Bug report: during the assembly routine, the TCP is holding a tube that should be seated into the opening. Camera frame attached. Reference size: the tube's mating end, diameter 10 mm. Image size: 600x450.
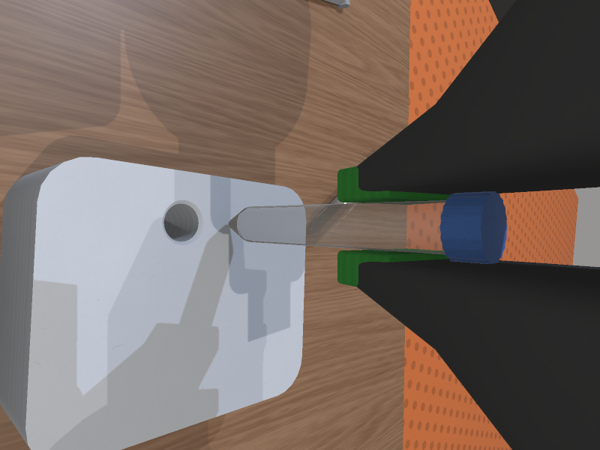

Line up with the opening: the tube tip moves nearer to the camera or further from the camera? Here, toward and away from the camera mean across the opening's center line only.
nearer

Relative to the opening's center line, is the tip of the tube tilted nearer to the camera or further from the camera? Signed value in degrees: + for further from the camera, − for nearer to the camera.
0

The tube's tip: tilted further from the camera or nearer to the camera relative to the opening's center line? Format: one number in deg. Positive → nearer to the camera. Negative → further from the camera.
0

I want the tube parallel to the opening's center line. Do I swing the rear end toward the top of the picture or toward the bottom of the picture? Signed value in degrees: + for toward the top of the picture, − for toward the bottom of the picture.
1

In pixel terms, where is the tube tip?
(231, 223)

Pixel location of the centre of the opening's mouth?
(183, 222)

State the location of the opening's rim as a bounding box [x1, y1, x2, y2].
[165, 203, 200, 241]

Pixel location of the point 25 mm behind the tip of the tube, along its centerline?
(291, 224)

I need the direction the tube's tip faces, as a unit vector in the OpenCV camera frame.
[-0.72, -0.01, 0.70]

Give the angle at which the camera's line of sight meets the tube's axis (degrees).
36

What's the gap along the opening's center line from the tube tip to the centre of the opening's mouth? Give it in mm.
2 mm

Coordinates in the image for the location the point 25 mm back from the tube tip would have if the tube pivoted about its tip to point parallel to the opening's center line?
(291, 223)

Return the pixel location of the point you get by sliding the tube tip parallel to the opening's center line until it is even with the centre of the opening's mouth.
(228, 223)
